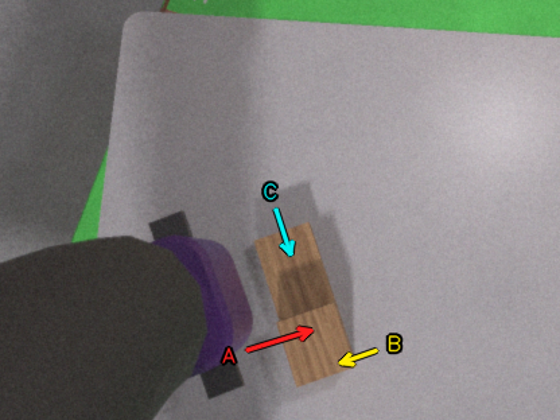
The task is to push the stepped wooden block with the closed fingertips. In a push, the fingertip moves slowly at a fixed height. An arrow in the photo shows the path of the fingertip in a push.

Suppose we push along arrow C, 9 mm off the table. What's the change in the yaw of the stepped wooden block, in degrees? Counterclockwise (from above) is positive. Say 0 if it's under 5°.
0
